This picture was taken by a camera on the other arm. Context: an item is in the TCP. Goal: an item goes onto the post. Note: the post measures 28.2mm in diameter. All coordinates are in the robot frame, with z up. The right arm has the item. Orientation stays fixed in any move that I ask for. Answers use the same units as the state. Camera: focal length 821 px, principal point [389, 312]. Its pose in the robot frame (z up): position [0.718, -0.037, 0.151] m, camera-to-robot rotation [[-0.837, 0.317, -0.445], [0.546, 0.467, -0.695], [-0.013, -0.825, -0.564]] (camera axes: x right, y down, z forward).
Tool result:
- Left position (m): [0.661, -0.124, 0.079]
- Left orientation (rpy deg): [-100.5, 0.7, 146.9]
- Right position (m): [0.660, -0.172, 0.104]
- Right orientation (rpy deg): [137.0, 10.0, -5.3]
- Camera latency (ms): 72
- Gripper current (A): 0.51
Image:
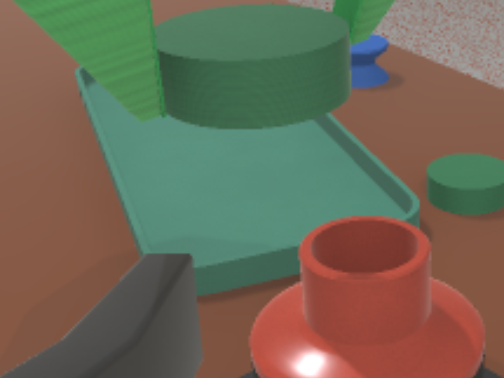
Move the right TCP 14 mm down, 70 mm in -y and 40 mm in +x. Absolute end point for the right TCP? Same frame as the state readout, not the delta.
[0.700, -0.242, 0.090]
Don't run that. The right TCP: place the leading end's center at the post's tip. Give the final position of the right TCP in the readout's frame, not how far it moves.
[0.639, -0.171, 0.067]
